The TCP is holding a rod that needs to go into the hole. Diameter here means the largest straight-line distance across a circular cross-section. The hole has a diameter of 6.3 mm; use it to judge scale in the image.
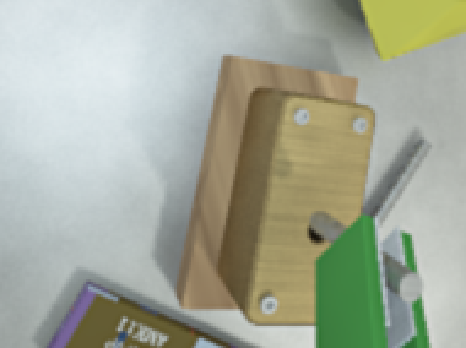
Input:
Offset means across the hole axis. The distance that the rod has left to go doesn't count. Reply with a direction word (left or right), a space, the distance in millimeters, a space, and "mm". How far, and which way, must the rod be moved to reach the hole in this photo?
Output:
right 4.6 mm
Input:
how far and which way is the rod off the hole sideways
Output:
4.6 mm left
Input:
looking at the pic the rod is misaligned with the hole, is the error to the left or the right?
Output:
to the left
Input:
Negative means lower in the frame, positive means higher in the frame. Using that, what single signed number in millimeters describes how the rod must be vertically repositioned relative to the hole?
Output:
-5.6 mm
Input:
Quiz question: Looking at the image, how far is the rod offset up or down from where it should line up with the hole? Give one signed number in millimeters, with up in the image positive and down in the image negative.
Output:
+5.6 mm
